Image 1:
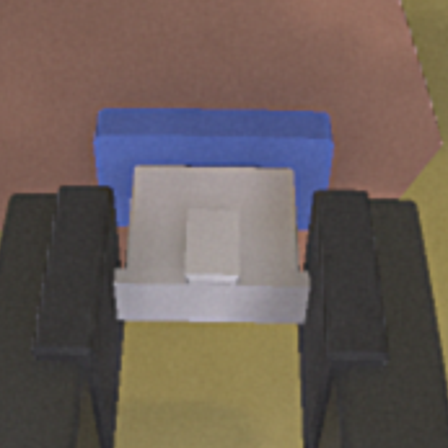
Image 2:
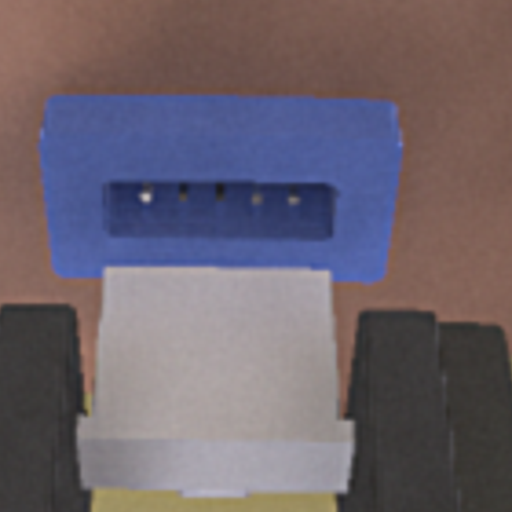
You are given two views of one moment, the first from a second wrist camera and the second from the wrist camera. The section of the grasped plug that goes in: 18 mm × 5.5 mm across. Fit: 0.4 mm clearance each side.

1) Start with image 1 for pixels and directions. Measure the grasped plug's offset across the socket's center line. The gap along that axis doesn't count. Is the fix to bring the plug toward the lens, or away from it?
Away from the lens, 5 mm.
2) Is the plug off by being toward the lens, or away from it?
Toward the lens, 5 mm.
